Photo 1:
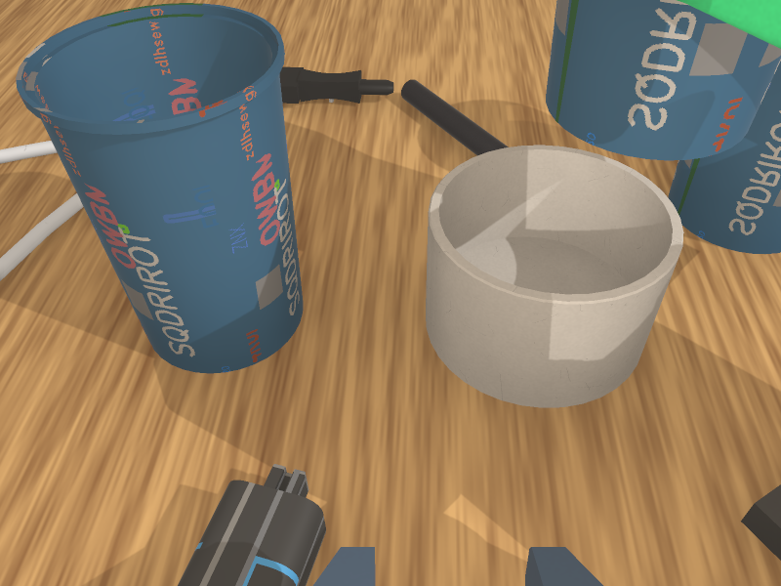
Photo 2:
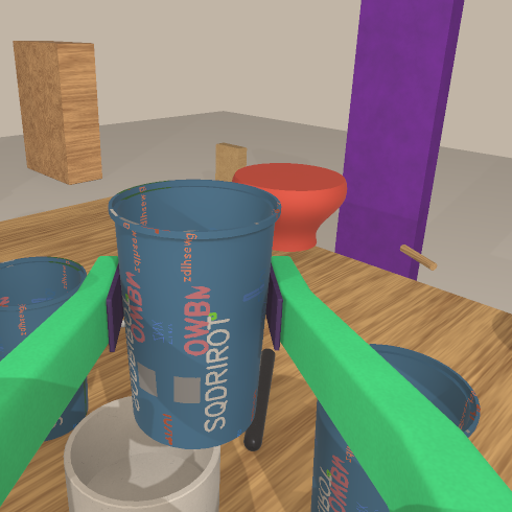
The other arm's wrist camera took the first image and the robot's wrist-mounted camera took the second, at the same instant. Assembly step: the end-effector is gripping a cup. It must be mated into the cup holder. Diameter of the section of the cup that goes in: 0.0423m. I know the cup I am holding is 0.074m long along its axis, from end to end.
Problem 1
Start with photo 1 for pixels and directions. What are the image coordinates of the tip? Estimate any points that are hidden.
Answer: [645, 104]
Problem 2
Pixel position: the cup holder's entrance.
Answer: [553, 213]
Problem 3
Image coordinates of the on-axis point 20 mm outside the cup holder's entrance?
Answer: [567, 137]
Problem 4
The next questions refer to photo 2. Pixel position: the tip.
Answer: [195, 404]
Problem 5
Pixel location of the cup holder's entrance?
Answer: [143, 442]
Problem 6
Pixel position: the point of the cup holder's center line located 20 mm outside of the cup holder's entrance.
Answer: [141, 398]
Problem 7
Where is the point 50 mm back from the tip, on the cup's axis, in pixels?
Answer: [195, 274]
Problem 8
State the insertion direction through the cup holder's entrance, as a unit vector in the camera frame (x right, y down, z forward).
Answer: [-0.02, 0.93, 0.36]
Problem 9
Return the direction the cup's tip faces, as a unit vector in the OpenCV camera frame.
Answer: [-0.02, 0.93, 0.36]
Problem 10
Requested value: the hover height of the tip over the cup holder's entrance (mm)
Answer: 22.2 mm
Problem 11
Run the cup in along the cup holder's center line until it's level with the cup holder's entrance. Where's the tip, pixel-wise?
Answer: [194, 454]
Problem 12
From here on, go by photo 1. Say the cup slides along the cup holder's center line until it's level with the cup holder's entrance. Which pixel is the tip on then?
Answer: [621, 188]
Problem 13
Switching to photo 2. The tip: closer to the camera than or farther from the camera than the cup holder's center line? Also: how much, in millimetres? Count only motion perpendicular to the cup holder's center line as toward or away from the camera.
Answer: Closer, 7.5 mm
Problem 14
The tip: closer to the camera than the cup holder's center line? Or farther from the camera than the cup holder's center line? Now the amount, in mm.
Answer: Closer, 7.5 mm
